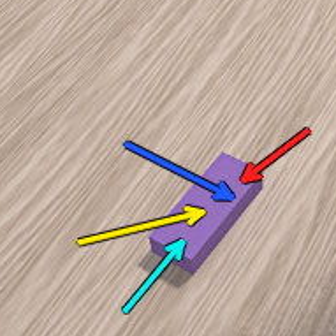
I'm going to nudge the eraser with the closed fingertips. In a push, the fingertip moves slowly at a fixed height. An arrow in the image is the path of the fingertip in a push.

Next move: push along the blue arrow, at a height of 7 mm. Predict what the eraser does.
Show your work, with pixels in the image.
The push goes from (127, 144) to (230, 196).
In the image, it goes mostly right.
The center of mass is at (208, 211).
The push's line passes above the center of mass.
Pushing right, above the center of mass, turns it clockwise.
Answer: It slides, and turns clockwise by about 35° (seen from above).
